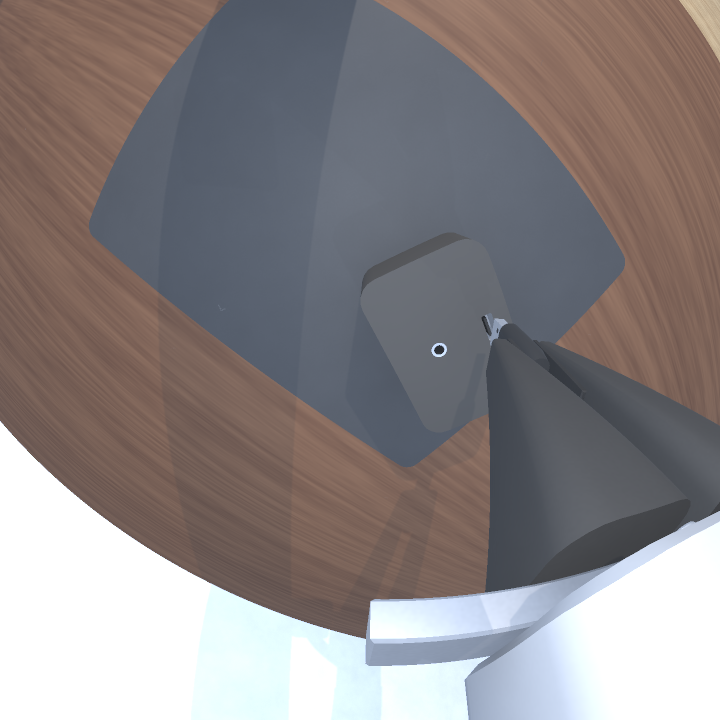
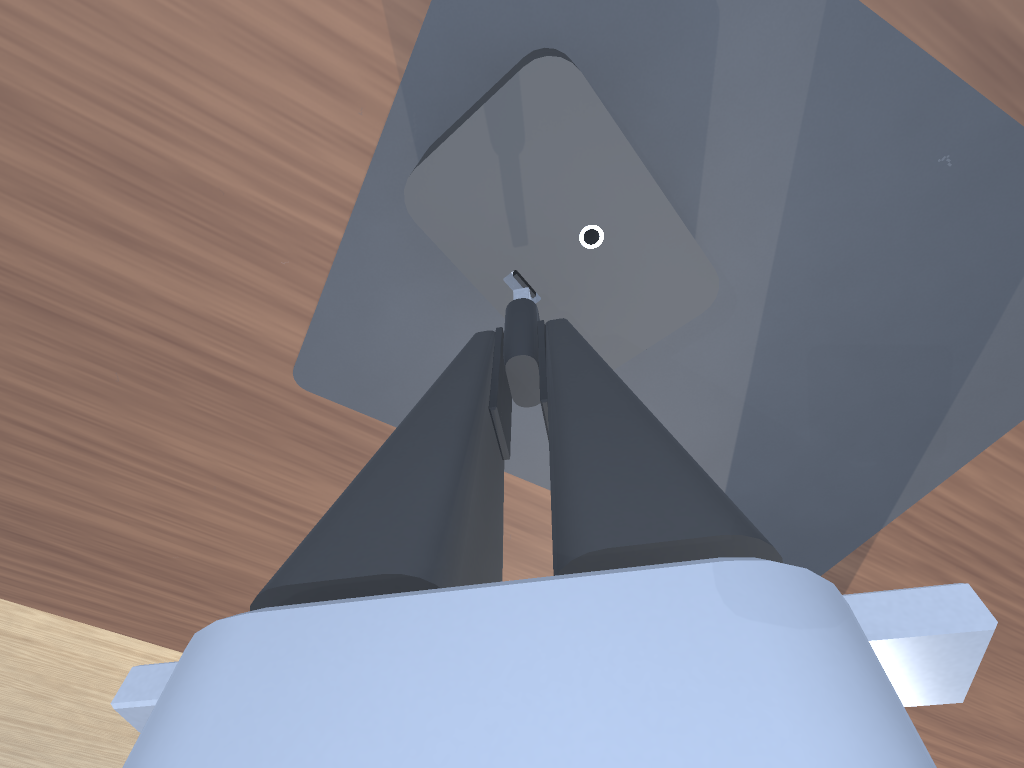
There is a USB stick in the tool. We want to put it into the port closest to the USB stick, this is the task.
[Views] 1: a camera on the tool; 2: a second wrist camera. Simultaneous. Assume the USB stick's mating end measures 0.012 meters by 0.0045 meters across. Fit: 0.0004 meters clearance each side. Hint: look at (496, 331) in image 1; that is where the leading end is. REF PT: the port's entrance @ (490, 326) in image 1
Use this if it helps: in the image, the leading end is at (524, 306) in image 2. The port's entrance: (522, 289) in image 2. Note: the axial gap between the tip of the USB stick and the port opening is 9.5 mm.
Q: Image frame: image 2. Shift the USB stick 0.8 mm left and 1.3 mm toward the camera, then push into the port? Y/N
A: No. Roll the USB stick 28.7° counterclockwise, as seen from its tail end. Then make that move, and slide it straight in.

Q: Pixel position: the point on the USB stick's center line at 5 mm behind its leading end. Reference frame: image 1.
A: (500, 336)

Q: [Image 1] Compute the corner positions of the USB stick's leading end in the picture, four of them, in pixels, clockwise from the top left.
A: (494, 318), (503, 318), (498, 344), (489, 344)

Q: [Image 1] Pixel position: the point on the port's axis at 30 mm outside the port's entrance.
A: (515, 355)

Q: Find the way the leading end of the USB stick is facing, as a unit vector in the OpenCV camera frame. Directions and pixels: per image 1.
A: [0.03, -0.45, 0.89]

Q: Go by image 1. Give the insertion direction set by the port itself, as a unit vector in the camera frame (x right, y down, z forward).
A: [0.03, -0.45, 0.89]

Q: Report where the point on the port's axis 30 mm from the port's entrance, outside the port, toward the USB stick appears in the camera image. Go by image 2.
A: (521, 336)

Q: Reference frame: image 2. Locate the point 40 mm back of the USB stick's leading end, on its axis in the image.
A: (524, 380)

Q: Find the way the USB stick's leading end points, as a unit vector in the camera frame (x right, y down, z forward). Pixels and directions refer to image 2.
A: [0.02, -0.55, 0.83]

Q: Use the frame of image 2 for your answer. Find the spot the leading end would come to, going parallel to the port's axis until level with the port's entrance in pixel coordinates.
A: (524, 293)

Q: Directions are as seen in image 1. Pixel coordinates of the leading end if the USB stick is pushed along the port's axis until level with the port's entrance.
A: (489, 323)
